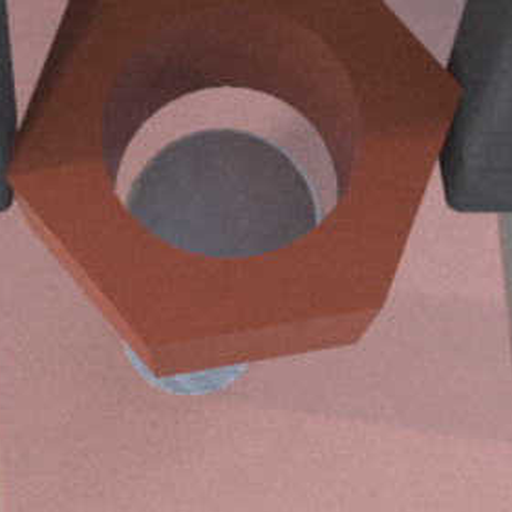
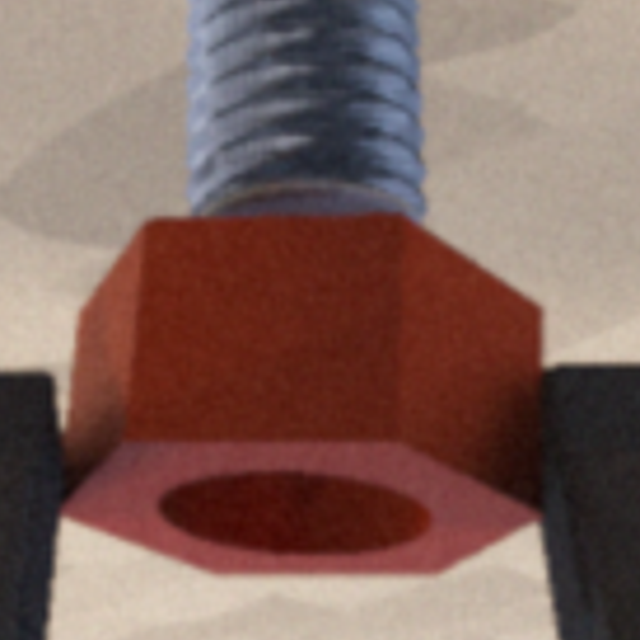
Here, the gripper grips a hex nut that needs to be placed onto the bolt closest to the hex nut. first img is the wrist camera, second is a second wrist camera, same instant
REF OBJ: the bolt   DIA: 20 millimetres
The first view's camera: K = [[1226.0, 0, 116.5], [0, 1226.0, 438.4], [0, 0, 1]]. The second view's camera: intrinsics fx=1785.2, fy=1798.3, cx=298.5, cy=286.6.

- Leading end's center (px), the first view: (225, 194)
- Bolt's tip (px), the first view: (223, 221)
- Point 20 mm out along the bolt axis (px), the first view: (244, 155)
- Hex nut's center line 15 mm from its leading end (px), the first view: (229, 139)
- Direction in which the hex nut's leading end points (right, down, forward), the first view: [0.07, 0.10, 0.99]
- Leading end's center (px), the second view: (305, 307)
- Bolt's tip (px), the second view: (307, 248)
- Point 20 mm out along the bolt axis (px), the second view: (312, 488)
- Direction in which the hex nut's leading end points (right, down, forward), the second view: [0.05, -0.91, 0.42]
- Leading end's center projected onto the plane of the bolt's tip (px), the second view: (304, 242)
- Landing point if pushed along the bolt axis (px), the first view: (220, 210)

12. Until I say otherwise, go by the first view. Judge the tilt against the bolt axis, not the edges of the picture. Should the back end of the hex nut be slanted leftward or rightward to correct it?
It should be slanted rightward.

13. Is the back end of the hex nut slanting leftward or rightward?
It slants leftward.

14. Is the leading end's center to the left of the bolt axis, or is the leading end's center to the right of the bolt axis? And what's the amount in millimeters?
Left, 1 mm

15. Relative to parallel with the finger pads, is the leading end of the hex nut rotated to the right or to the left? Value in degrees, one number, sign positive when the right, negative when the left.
4

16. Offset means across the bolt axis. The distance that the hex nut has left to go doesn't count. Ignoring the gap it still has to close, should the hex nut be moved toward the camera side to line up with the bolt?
Yes

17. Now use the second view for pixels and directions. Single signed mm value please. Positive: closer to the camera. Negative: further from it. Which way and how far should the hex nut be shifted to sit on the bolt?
-1

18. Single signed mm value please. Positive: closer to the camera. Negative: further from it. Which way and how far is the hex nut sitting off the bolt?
1
